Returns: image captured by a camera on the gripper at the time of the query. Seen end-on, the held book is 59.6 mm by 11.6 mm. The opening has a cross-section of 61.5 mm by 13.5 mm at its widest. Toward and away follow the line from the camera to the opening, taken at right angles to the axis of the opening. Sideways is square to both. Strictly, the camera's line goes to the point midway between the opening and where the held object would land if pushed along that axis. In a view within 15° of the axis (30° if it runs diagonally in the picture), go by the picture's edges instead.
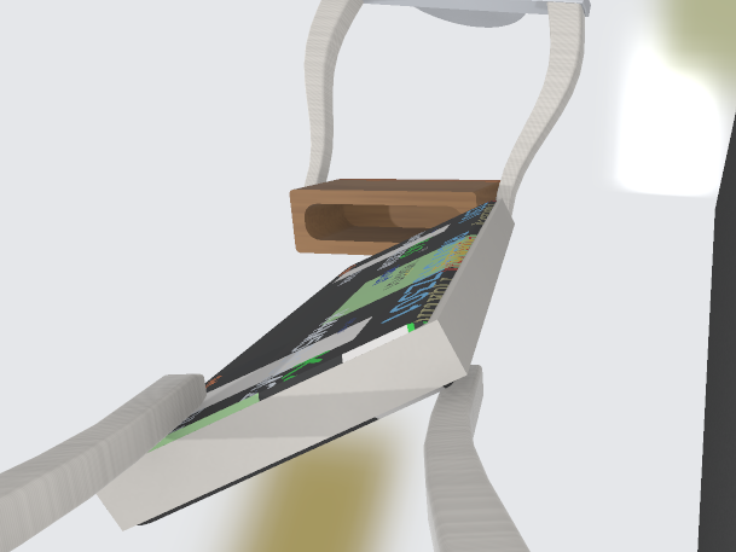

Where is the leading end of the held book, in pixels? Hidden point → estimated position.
(427, 248)

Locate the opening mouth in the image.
(382, 223)

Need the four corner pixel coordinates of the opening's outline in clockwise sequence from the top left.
(302, 203), (462, 206), (464, 244), (306, 239)

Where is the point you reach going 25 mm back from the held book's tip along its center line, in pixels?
(410, 268)

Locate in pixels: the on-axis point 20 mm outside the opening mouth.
(350, 235)

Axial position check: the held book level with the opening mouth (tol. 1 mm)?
no

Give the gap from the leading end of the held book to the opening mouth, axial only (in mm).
11.5

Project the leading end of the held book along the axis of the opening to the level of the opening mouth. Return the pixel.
(441, 241)

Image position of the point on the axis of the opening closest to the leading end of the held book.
(364, 230)

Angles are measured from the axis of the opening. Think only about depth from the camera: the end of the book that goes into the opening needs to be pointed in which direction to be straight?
Toward the camera

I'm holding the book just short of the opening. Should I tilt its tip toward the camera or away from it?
Toward the camera.

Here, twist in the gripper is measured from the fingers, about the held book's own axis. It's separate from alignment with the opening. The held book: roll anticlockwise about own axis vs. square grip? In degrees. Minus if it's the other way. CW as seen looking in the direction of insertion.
+23.8

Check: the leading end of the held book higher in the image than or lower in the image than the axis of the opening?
lower

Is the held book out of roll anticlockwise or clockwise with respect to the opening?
anticlockwise

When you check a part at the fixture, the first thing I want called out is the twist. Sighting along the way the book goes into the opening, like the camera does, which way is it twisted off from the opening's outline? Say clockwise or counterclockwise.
counterclockwise

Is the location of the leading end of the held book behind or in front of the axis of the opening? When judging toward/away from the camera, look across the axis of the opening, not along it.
in front

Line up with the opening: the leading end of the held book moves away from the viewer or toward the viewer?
away
